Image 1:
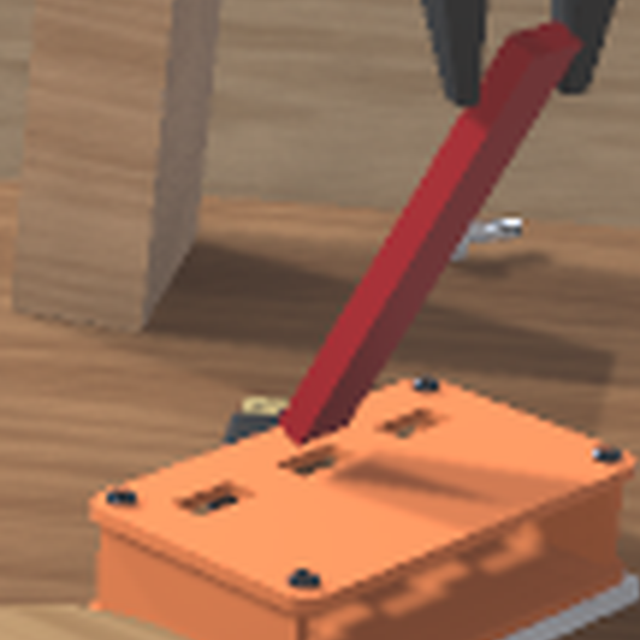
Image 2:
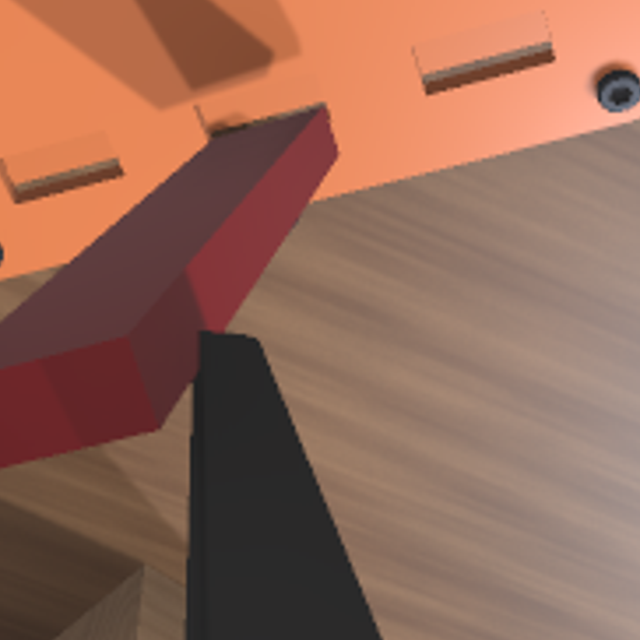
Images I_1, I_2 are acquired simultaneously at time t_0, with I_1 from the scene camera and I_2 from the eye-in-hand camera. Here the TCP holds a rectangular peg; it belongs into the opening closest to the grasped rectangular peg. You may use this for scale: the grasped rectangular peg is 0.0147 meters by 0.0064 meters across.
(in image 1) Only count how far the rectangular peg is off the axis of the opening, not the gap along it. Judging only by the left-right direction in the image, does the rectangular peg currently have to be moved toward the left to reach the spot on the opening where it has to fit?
No
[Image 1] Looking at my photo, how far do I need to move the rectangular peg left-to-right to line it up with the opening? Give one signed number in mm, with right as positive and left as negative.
+1.4 mm
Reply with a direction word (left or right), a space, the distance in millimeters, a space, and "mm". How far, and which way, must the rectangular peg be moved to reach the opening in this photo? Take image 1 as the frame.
right 1.4 mm
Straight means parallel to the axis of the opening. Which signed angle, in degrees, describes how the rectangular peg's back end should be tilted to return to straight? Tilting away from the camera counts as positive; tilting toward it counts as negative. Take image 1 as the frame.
+17.6°
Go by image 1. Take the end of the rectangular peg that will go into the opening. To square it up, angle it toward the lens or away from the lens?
Toward the lens
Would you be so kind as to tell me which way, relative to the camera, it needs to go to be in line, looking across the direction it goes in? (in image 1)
Away from the camera
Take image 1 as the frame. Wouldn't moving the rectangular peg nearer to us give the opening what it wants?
No
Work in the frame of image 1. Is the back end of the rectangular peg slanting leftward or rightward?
It slants rightward.
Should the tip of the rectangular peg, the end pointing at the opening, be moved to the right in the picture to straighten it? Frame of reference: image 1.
Yes
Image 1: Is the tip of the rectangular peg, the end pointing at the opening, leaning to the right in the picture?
No
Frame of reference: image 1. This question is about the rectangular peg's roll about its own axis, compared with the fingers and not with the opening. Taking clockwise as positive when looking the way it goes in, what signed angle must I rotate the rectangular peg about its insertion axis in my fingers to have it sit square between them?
24.2°
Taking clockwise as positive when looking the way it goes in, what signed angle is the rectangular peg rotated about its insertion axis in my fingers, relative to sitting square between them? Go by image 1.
-24.2°
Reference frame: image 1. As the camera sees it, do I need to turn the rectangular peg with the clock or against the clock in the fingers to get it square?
with
